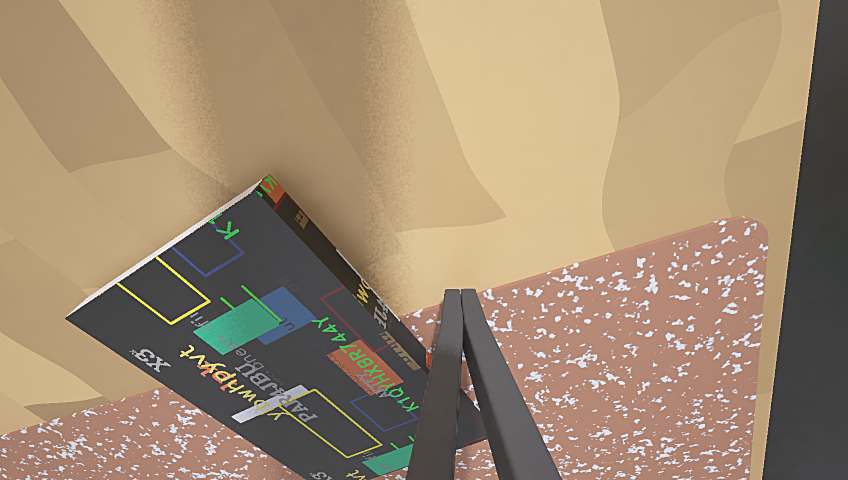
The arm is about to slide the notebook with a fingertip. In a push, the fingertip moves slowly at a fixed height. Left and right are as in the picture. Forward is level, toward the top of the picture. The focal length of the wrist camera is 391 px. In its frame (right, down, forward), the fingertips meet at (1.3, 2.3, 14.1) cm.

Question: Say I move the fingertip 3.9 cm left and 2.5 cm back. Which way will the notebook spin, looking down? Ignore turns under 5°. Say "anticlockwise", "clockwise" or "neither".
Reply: neither

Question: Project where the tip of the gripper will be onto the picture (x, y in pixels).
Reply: (358, 351)

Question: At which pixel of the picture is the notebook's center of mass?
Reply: (305, 373)

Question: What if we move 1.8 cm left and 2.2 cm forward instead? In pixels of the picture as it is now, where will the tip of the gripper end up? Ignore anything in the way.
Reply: (407, 253)

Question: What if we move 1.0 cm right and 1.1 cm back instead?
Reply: (485, 326)
